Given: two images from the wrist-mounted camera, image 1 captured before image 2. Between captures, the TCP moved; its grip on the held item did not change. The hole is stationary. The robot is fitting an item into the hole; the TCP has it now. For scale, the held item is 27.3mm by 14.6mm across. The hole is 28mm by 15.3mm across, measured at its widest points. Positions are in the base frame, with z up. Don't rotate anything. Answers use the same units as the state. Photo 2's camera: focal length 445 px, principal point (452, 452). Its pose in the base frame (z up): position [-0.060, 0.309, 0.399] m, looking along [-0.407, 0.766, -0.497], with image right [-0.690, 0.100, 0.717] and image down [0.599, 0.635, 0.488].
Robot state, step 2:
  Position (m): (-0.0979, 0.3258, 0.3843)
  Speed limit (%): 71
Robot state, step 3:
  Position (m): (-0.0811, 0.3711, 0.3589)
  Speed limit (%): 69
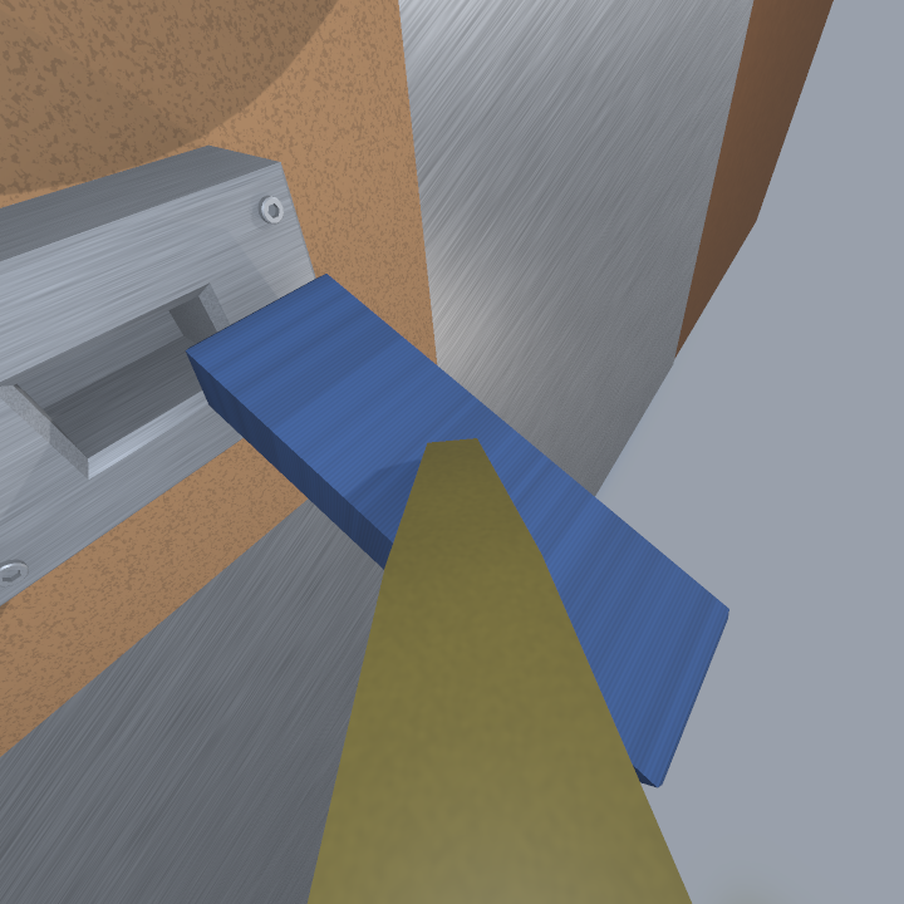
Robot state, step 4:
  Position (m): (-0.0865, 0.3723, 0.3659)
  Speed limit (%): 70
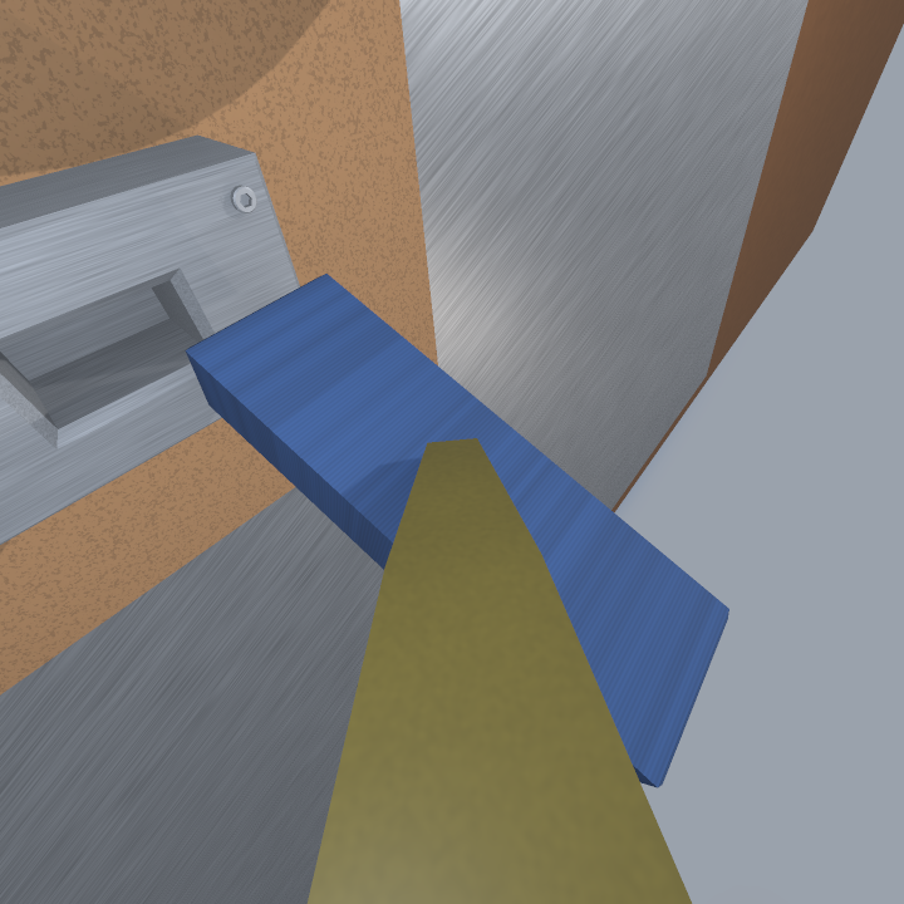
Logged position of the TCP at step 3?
(-0.0811, 0.3711, 0.3589)

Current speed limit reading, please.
70%
